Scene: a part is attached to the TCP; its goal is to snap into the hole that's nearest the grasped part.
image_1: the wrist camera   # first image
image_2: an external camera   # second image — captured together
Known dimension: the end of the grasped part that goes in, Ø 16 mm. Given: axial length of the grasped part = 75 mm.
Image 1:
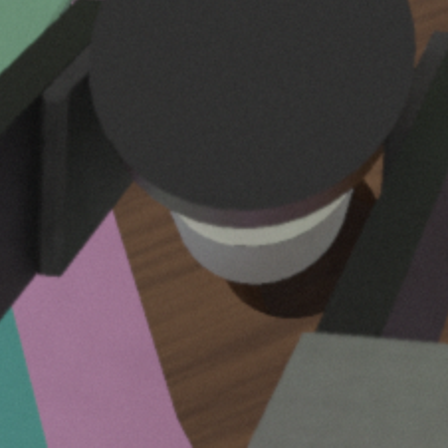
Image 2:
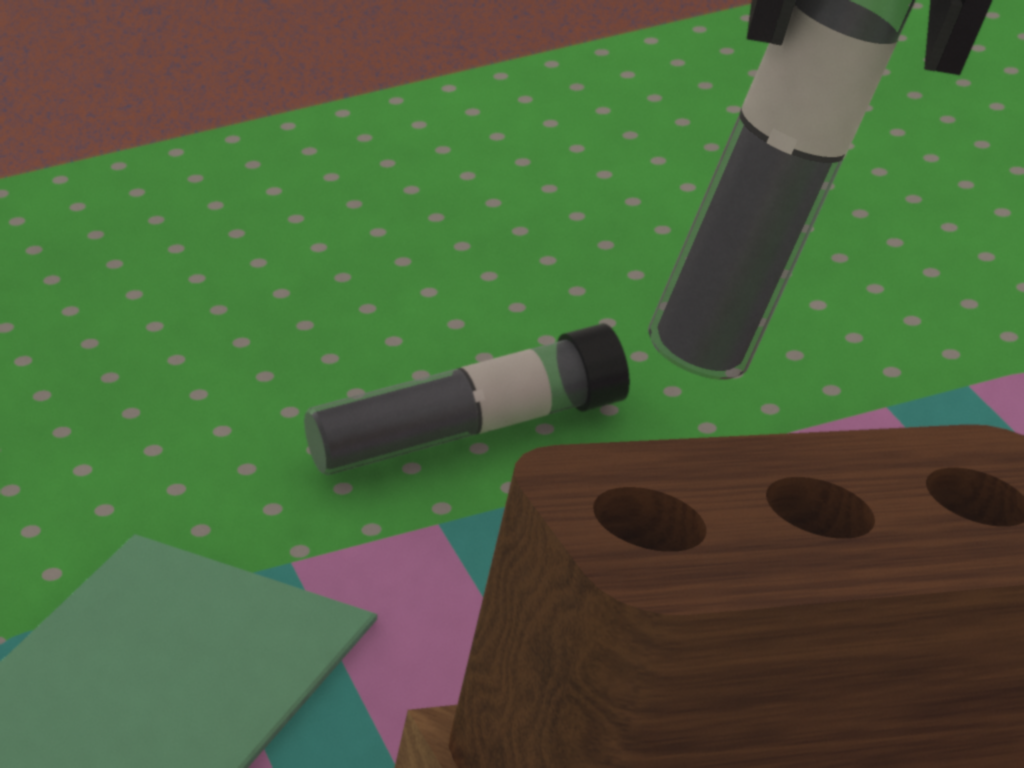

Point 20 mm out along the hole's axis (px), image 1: (276, 211)
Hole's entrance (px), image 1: (300, 235)
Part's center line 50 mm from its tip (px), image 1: (259, 117)
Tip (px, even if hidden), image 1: (262, 199)
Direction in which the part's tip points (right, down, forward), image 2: [-0.33, 0.82, 0.46]
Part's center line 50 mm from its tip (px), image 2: (827, 53)
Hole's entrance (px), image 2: (649, 518)
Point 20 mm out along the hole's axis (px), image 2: (680, 407)

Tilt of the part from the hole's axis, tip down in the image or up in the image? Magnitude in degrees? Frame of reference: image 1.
Up, 1 degree
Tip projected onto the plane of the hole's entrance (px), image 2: (649, 519)
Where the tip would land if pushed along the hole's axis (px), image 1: (299, 237)
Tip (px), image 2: (696, 352)

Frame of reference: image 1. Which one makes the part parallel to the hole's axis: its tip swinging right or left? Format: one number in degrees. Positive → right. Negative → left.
8

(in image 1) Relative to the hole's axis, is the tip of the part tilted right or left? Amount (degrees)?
Left, 8 degrees
